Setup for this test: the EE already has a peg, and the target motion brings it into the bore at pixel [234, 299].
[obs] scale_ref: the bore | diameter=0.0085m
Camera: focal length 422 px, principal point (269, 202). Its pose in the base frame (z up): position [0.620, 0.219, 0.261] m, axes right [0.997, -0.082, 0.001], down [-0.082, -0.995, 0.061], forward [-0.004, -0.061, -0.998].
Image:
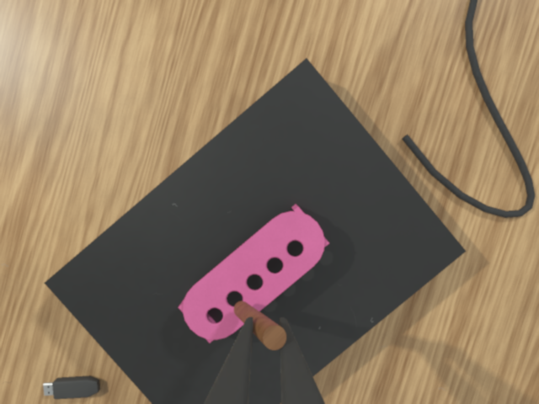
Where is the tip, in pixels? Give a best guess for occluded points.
(241, 309)
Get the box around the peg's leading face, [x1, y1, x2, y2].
[233, 301, 249, 317]
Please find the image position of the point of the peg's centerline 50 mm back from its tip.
(263, 327)
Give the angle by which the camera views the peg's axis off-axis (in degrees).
12 degrees
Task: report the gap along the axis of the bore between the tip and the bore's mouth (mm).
8.3 mm
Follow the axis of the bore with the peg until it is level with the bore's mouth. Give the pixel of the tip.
(242, 304)
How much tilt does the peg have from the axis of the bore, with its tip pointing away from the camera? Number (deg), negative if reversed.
13
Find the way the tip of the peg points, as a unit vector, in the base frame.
[-0.23, -0.15, -0.96]
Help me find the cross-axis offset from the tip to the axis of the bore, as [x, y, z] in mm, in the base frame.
[-3.9, 2.8, 0.0]
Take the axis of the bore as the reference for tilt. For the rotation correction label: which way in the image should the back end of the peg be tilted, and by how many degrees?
Left, 10°
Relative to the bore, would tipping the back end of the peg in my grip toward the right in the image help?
No
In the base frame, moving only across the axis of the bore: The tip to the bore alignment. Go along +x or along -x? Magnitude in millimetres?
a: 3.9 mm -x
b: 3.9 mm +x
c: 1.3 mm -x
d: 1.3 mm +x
a
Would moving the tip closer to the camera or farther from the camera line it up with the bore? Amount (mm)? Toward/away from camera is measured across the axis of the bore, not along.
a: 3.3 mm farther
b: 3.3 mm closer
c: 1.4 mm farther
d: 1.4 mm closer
d
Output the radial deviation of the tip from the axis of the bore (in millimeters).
4.8 mm
